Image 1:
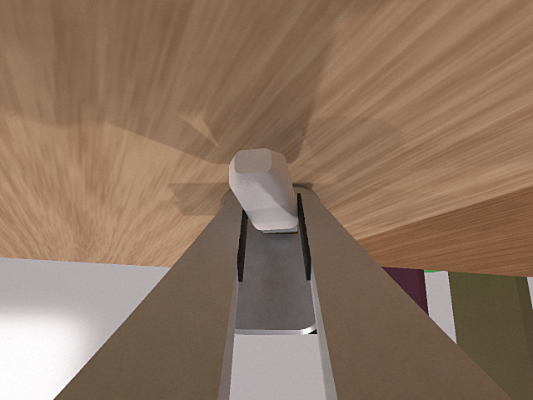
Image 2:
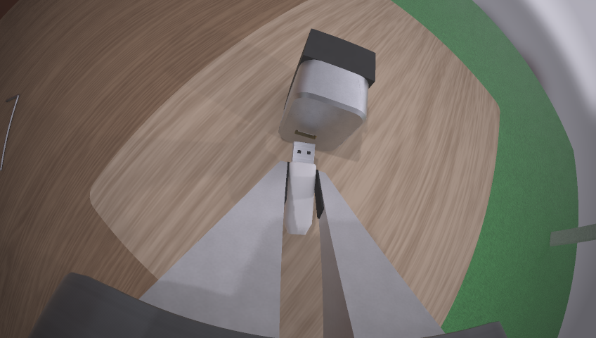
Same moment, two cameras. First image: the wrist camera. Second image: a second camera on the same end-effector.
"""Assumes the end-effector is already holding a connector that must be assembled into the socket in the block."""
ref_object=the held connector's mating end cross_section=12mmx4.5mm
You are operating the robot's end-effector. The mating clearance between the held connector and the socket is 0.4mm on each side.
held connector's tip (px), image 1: (280, 226)
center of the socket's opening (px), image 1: (280, 227)
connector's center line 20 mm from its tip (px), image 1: (271, 205)
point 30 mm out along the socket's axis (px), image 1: (281, 203)
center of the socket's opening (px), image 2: (305, 134)
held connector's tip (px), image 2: (303, 143)
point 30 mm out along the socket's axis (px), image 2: (294, 184)
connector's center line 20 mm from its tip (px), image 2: (301, 178)
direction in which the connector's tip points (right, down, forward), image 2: [0.08, -0.98, 0.20]
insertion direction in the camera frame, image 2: [0.20, -0.93, 0.31]
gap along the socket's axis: 6.1 mm
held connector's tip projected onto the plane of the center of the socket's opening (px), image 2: (306, 134)
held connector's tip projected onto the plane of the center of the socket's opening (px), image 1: (280, 230)
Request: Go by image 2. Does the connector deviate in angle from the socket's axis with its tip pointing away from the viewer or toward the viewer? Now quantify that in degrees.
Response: toward, 6.3°
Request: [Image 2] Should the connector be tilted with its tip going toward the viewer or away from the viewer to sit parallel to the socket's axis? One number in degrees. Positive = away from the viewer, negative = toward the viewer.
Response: 6.3
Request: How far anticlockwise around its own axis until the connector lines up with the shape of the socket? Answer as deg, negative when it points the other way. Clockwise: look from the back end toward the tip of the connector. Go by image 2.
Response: -1.3
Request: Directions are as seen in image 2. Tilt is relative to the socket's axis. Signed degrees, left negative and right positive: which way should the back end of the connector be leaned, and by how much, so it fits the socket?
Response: -7.3°
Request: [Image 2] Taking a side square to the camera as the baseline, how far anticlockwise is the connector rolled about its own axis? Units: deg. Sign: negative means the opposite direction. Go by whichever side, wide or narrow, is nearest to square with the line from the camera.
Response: -10.9
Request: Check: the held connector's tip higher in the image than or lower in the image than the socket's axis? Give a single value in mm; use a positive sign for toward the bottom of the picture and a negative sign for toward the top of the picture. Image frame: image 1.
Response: 1.2
